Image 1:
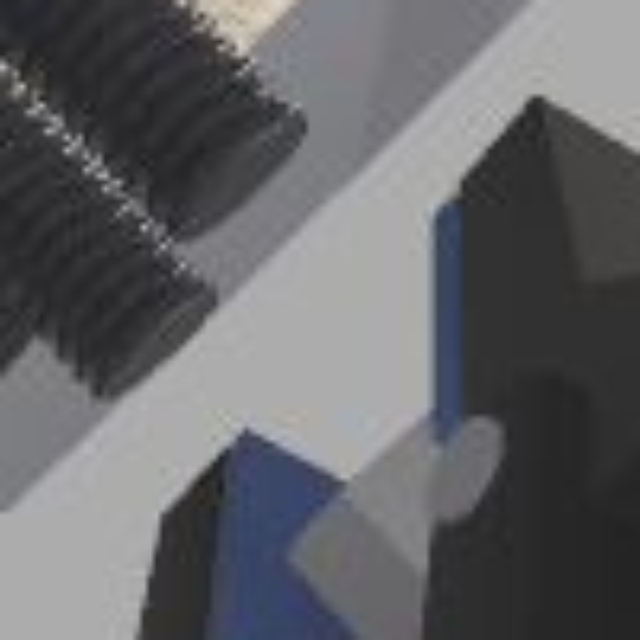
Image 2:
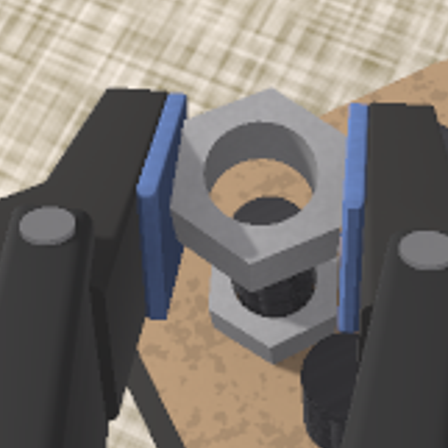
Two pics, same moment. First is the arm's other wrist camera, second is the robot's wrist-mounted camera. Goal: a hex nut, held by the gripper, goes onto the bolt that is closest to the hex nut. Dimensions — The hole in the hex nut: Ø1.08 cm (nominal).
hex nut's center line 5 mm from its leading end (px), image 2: (261, 187)
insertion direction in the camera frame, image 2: [-0.06, 0.55, 0.83]

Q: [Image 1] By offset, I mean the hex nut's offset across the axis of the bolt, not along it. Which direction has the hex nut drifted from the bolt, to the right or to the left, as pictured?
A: It has drifted to the left.
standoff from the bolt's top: 16.0 mm
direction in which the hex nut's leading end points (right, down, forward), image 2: [-0.09, 0.55, 0.83]
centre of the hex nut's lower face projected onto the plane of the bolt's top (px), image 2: (268, 262)
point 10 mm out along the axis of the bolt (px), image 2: (265, 198)
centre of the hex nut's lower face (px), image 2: (261, 207)

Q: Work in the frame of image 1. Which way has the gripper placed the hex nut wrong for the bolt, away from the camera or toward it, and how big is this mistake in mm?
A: Toward the camera, 2.9 mm.

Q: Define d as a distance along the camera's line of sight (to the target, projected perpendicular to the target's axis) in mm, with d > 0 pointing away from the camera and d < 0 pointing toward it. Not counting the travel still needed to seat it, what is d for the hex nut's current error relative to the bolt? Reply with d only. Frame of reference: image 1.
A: -2.9
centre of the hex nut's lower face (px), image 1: (425, 431)
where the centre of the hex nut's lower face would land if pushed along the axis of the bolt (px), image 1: (204, 200)
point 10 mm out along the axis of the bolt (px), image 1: (376, 323)
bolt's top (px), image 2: (269, 233)
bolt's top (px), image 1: (241, 183)
